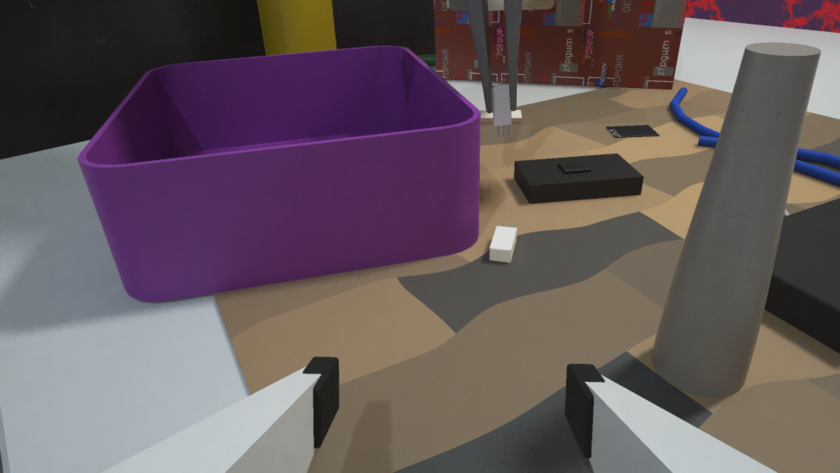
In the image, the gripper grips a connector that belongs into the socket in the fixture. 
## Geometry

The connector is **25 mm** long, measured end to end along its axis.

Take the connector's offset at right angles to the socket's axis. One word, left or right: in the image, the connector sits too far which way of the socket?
left
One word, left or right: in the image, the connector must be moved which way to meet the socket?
right
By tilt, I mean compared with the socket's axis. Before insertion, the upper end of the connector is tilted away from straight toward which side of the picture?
Left
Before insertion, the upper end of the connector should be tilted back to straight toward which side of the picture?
Right
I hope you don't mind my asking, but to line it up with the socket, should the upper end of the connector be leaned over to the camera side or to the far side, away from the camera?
Camera side
